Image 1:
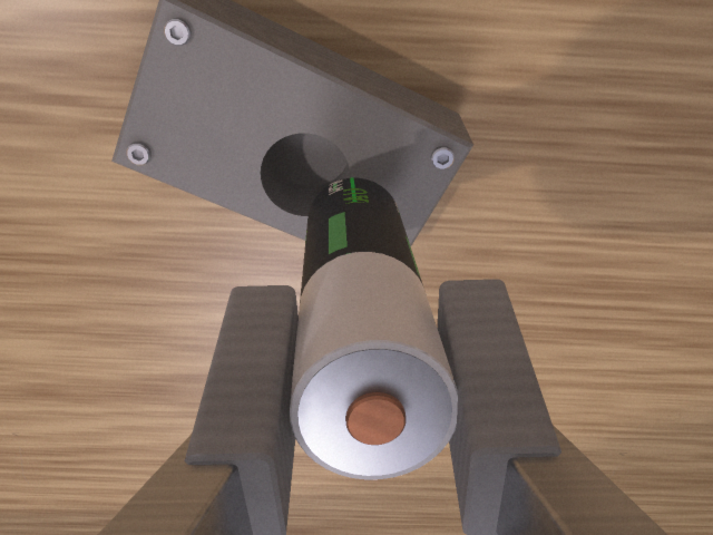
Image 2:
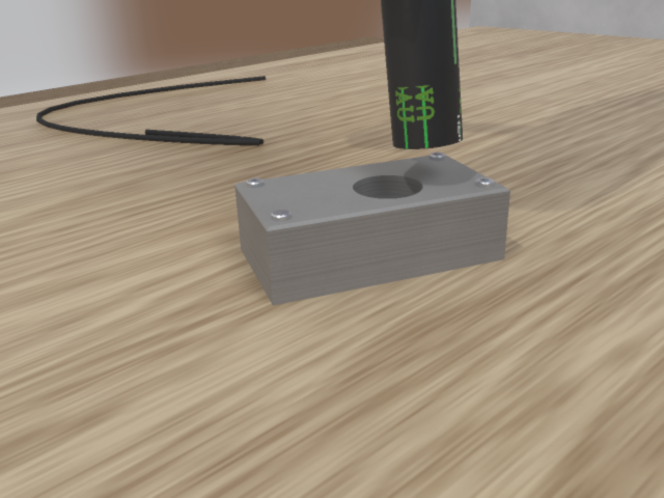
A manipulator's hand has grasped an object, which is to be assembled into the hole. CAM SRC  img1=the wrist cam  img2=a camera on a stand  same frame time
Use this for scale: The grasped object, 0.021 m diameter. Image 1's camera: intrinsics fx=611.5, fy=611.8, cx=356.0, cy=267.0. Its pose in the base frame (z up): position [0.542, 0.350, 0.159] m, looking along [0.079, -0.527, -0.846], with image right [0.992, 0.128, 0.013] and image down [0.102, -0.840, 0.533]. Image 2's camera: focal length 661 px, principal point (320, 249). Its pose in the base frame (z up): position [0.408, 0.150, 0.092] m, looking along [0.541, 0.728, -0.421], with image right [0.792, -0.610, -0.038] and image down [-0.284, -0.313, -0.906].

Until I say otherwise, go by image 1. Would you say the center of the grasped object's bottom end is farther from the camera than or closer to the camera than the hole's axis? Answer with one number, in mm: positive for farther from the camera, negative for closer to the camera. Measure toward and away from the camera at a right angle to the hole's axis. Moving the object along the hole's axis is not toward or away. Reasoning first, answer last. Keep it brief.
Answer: Image 1: tip at (353, 222), hole at (305, 176)
Image 2: tip at (427, 143), hole at (387, 186)
Let g be the gap along the axis, d the offset away from image 1's camera, and s the offset to the right in image 1
s ≈ 11.9 mm
In image 1 it looks 8.5 mm out along the axis: 0.41 g + 0.91 d - 0.09 s = 8.5
In image 2 it looks 13.0 mm out along the axis: 0.94 g - 0.23 d + 0.24 s = 13.0
Solving: g = 12.0 mm, d = 5.1 mm
=> 5.1
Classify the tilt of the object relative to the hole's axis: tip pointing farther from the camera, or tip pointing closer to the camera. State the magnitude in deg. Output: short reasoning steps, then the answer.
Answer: Tip at (353, 222)
50 mm back along its center line: (366, 333)
If it were straight, that would be at (356, 371)
The difference has a component of 36.2 px closer to the camera
At about 5.0 px/mm, that's 36.2 / 5.0 = 7.2 mm
Its tail end leans asin(7.2 / 50) = 8° that way, so its tip points farther from the camera
=> Farther, 8°
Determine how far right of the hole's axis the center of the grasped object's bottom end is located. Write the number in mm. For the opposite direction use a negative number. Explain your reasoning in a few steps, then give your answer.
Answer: Tip at (353, 222), hole at (305, 176)
Gap along the axis ≈ 12.0 mm
Pushed straight in, it lands at (353, 199)
Its miss has a component of 49.3 px right
Scale that way ≈ 4.16 px/mm
Offset = 49.3 / 4.16 = 11.9 mm
=> 11.9
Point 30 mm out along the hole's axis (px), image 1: (296, 238)
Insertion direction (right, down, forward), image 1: [-0.01, -0.53, 0.85]
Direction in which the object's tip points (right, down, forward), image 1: [-0.04, -0.41, 0.91]
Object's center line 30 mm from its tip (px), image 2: (420, 39)
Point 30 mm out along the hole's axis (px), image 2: (388, 87)
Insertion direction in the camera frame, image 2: [0.04, 0.91, 0.42]
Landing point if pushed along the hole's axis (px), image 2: (426, 180)
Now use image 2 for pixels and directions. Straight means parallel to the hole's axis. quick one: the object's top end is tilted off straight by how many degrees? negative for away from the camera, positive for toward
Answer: -6°
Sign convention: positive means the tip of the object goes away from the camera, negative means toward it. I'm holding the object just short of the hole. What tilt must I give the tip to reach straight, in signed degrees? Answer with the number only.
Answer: 6
